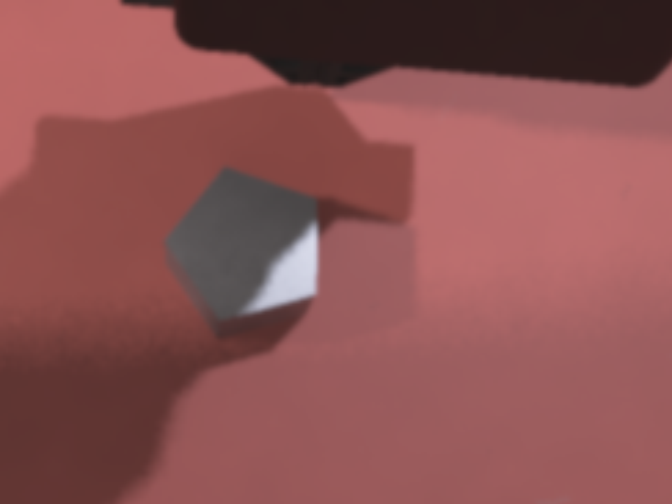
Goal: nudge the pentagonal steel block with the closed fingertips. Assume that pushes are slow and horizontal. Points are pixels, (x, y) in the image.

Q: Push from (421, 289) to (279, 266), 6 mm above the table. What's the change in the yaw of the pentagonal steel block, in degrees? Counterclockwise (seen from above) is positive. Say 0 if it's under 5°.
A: 0
